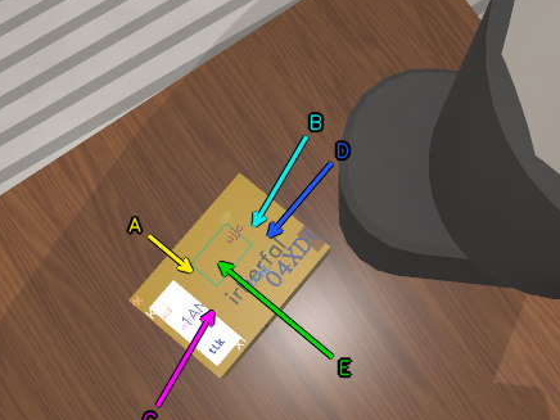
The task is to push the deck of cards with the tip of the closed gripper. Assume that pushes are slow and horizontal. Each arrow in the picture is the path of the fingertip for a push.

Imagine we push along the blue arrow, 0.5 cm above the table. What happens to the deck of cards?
It slides along with almost no turn.
